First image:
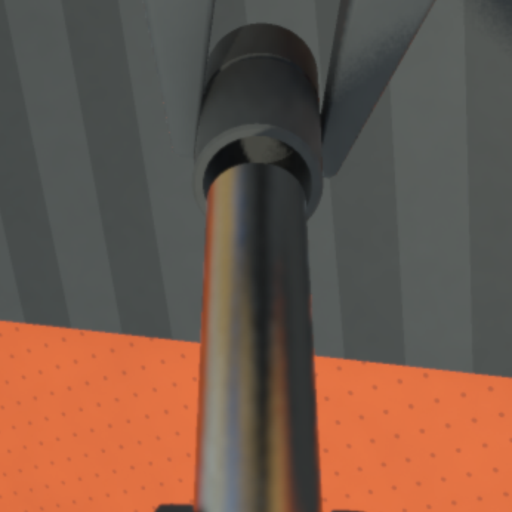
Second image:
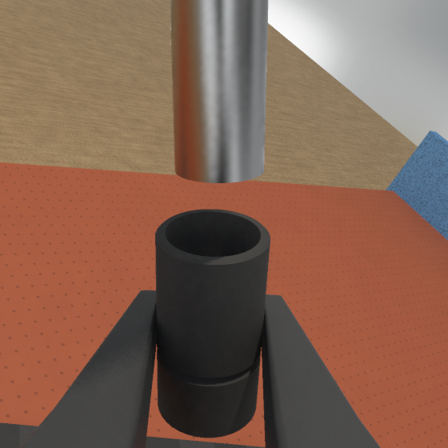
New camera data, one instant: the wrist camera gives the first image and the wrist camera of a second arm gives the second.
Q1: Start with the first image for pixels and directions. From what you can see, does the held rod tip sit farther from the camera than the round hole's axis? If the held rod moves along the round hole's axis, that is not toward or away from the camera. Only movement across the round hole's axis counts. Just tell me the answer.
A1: no

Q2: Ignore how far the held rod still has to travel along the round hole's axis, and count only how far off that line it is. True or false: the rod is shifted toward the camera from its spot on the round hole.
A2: True

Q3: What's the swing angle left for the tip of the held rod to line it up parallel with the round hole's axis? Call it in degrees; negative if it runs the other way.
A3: -1

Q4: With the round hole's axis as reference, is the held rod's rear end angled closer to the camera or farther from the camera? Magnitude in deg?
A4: farther, 6 degrees

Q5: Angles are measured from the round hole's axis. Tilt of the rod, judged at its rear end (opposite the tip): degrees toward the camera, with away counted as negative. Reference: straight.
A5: -6°
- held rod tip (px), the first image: (256, 204)
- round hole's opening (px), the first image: (257, 186)
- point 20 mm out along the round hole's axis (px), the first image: (254, 279)
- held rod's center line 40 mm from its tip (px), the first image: (257, 483)
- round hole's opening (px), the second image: (212, 232)
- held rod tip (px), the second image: (219, 169)
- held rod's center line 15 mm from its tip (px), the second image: (219, 42)
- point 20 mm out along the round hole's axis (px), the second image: (218, 86)
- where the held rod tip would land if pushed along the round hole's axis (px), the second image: (216, 246)
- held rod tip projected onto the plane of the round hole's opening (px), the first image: (257, 157)

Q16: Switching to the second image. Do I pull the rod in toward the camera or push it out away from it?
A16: Push it out away from the camera, 3.7 mm.

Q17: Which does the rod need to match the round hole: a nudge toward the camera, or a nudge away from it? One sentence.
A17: It needs a nudge away from the camera.

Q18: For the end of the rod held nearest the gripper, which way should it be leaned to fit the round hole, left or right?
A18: right

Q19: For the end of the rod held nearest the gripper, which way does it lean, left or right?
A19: left

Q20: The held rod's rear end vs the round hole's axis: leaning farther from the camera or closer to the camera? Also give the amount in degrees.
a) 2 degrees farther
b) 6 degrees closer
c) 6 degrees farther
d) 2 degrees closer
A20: c
